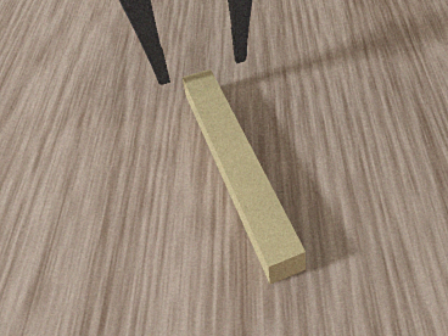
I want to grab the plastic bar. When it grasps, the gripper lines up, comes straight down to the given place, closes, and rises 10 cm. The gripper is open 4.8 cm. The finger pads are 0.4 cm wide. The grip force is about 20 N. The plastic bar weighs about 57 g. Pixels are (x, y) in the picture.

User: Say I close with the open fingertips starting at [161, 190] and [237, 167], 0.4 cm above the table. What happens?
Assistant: A finger hits the plastic bar on the way in.
